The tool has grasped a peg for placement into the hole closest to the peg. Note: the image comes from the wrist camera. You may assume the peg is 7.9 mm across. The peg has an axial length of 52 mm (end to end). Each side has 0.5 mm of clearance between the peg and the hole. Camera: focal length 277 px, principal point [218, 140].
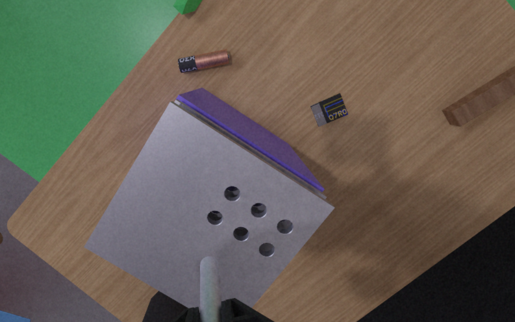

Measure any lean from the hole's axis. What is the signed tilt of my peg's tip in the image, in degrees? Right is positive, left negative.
-7°
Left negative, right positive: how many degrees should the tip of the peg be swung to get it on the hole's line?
7°
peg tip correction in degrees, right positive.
7
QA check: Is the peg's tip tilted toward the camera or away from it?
The tip is tilted 3° away from the camera.
